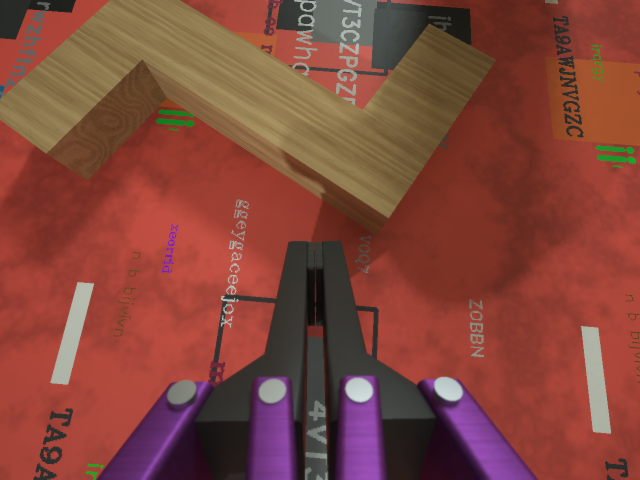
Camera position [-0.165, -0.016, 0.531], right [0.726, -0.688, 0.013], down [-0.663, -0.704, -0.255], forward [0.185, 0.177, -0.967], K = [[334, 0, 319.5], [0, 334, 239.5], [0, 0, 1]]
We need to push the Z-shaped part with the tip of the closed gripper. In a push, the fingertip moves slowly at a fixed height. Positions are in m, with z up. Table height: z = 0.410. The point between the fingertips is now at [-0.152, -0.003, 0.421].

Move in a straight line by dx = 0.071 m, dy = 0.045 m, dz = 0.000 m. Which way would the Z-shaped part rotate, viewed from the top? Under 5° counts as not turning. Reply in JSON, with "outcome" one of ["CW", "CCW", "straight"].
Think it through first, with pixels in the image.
The push goes from [315, 270] to [369, 65].
In the image, it goes mostly up.
The center of mass is at [255, 103].
The push's line passes right of the center of mass.
Pushing up, right of the center of mass, turns it counterclockwise.
Answer: {"outcome": "CCW"}

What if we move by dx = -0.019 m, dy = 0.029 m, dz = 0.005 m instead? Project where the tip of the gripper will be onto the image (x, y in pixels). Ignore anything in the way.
[209, 243]
